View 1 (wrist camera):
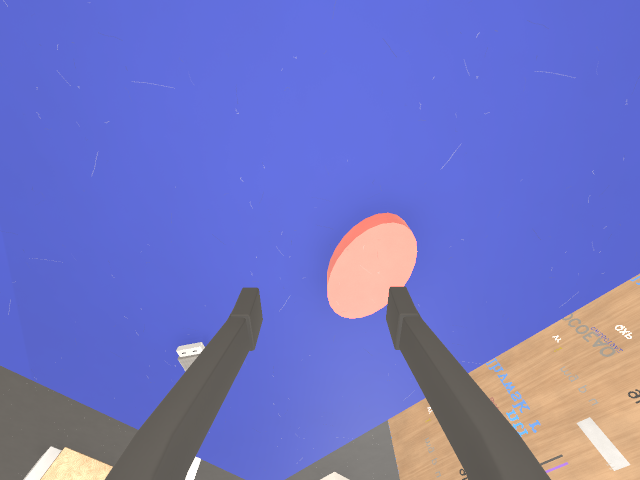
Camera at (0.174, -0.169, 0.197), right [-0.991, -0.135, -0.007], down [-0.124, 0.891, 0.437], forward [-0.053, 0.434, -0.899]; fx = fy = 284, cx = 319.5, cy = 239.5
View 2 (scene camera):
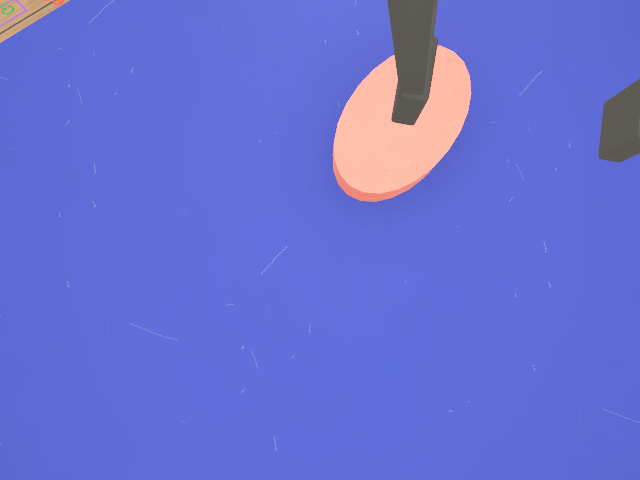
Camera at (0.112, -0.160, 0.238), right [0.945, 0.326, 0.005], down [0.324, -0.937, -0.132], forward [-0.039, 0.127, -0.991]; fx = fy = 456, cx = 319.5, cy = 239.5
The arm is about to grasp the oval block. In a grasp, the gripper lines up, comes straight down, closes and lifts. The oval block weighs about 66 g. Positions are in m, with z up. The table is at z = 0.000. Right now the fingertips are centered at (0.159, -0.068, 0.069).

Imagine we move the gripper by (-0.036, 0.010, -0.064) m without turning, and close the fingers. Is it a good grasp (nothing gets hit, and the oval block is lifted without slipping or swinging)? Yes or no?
Yes

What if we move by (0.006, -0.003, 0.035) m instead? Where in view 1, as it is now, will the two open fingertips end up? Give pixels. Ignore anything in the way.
(232, 347) and (391, 347)

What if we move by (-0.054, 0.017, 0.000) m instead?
(350, 336) and (469, 335)

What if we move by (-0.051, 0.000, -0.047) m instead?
(343, 270) and (442, 269)

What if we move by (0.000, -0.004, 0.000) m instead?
(261, 298) and (388, 297)

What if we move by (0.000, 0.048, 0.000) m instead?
(257, 363) and (369, 362)

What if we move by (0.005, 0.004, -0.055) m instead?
(268, 260) and (363, 259)

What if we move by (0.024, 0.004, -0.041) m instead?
(237, 266) and (339, 265)
